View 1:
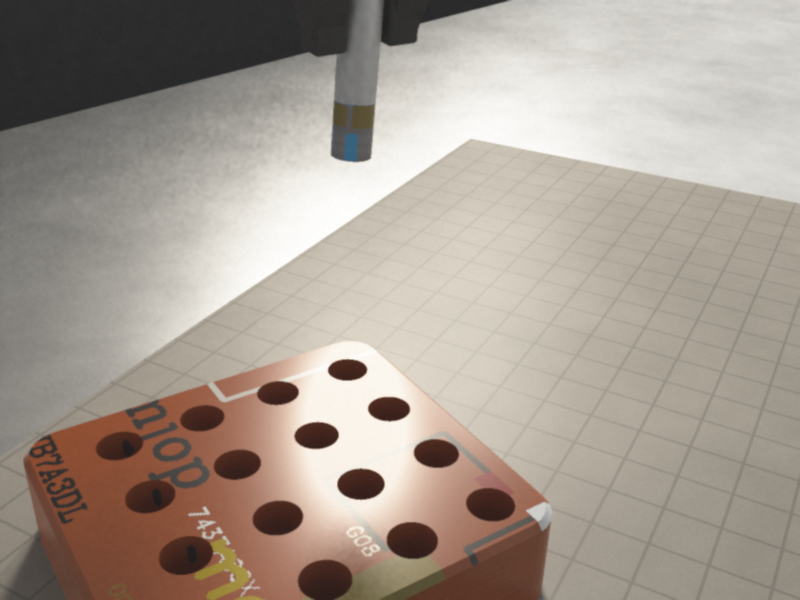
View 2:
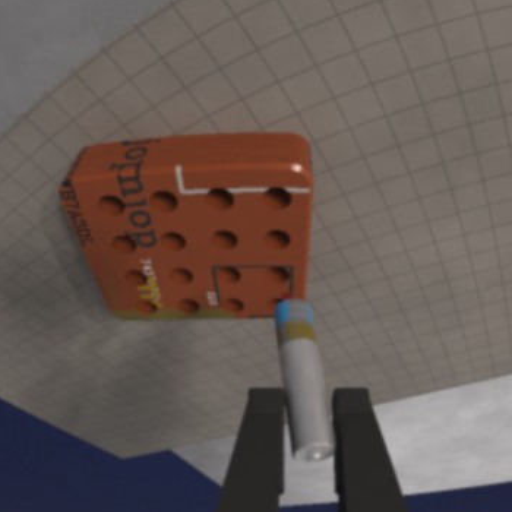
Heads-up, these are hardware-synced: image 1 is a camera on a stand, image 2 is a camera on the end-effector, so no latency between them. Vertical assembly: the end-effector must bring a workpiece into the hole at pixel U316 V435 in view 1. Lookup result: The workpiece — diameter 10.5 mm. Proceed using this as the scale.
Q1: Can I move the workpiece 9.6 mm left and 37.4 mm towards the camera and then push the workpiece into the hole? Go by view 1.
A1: Not yet. Swing the workpiece's rear end 4 degrees left and 6 degrees towards the camera, pivoting on its tip. Then make that move, and guide it straight in.
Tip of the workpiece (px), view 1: [350, 157]
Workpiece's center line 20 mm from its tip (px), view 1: [356, 78]
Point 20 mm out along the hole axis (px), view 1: [314, 368]
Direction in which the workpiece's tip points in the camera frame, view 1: [-0.09, 0.92, 0.39]
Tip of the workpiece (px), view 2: [291, 310]
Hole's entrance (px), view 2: [224, 240]
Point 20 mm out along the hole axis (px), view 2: [219, 275]
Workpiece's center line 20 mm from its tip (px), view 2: [301, 368]
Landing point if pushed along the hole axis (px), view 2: [290, 185]
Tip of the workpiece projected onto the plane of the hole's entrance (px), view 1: [351, 353]

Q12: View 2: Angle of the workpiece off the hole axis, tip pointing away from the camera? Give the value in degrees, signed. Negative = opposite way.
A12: 4
